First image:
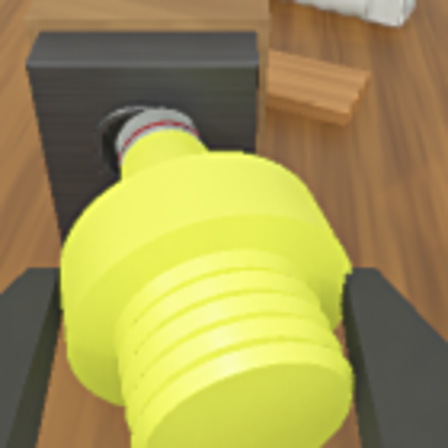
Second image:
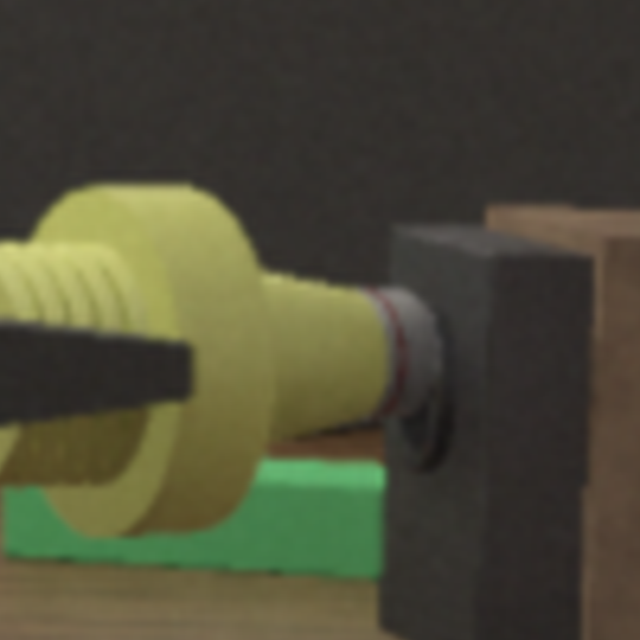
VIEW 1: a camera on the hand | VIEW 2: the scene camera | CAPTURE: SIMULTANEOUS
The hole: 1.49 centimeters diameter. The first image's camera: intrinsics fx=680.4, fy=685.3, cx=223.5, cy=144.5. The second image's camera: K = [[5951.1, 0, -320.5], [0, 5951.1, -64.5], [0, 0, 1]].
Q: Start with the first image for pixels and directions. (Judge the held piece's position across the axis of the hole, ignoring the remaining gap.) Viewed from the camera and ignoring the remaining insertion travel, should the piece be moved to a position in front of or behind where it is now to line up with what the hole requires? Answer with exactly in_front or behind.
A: behind
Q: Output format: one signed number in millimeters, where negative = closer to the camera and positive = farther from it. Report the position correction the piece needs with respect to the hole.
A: 4.4
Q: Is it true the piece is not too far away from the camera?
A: Yes
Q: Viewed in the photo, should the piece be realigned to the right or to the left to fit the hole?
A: Left
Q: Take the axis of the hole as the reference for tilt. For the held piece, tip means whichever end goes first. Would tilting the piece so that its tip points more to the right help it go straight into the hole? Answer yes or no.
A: yes
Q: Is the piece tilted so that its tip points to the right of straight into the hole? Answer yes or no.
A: no
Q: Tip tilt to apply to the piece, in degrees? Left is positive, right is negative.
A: -15.6°
